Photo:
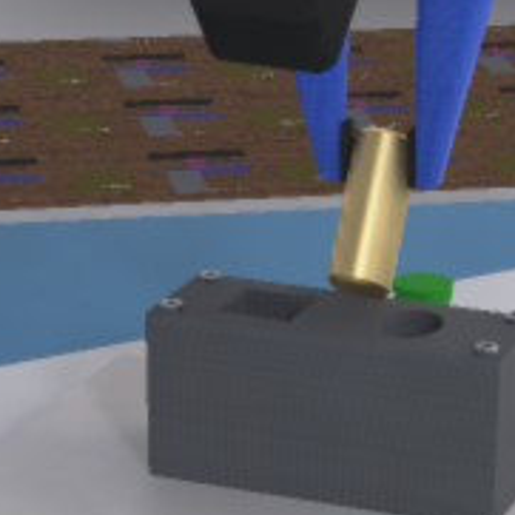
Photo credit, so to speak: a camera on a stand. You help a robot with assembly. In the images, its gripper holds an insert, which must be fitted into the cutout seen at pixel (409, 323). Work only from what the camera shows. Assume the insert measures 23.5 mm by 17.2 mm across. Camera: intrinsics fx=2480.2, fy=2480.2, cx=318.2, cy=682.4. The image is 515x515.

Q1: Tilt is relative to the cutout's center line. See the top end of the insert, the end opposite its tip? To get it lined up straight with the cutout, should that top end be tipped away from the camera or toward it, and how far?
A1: Toward the camera, 29.4 degrees.

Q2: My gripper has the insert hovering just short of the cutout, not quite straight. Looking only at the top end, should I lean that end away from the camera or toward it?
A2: Toward the camera.

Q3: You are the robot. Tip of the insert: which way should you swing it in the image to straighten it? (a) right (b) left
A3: a

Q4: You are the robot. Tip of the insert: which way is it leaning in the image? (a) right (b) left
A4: b

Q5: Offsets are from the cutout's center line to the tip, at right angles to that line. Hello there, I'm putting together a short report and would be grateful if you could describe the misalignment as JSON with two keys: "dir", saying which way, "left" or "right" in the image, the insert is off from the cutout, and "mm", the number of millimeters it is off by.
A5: {"dir": "left", "mm": 14.2}

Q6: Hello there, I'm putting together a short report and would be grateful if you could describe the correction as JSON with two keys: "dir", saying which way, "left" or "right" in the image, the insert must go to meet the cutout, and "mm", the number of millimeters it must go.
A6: {"dir": "right", "mm": 14.2}
